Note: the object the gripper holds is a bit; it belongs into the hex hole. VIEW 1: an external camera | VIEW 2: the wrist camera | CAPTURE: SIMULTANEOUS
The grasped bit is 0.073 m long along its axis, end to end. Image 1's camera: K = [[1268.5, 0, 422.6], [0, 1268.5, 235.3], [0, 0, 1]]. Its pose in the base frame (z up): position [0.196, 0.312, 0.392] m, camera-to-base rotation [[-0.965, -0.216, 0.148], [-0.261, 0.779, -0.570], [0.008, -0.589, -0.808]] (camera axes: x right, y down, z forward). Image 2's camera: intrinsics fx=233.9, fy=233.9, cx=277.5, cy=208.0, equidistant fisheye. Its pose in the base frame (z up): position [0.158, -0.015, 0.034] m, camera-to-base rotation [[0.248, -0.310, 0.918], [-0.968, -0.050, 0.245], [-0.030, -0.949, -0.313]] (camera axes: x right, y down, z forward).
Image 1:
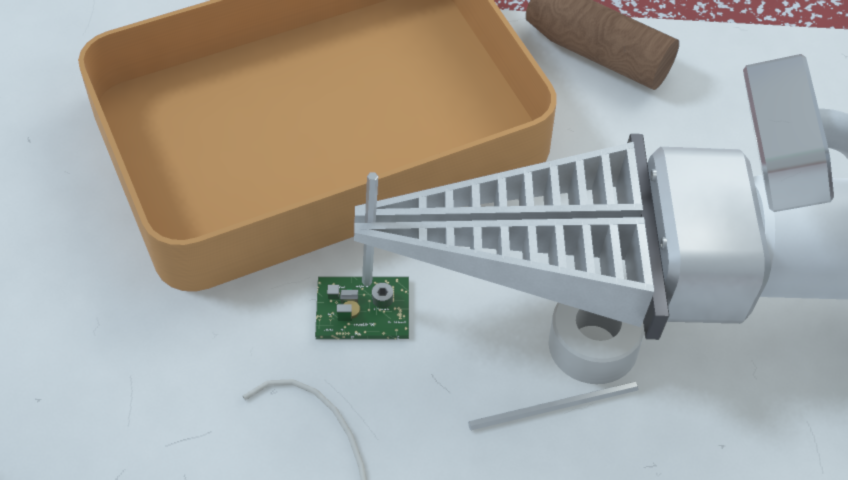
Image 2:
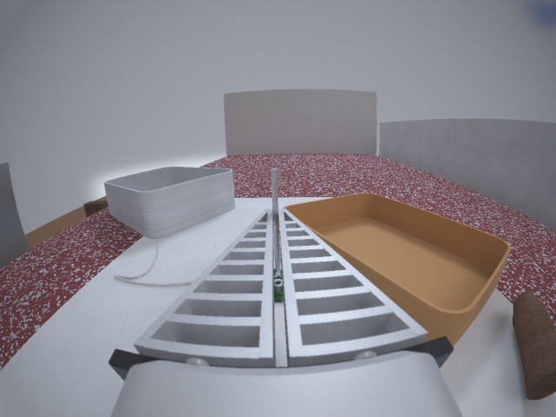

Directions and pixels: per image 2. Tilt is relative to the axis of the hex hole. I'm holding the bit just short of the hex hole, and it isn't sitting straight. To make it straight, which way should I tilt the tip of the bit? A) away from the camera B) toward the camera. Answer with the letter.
B
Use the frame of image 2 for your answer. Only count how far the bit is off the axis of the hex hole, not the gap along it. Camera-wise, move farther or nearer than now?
Nearer
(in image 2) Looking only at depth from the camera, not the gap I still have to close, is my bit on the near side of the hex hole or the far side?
It's on the far side.
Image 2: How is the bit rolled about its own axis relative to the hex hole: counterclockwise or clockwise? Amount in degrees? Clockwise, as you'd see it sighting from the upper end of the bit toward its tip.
Unclear from this view: probably between 25.0 deg clockwise and 3.0 deg counterclockwise. A closer look or another angle would help.
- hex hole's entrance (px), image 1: x=382, y=291
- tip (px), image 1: x=367, y=282
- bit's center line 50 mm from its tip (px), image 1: x=370, y=212
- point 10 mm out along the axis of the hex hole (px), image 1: x=382, y=278
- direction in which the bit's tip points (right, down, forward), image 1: [-0.07, 0.59, 0.81]
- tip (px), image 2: x=277, y=269
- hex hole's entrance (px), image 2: x=278, y=282
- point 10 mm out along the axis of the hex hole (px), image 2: x=277, y=270
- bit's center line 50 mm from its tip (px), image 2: x=275, y=204
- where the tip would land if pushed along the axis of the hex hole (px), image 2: x=277, y=277
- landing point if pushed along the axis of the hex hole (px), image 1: x=367, y=291
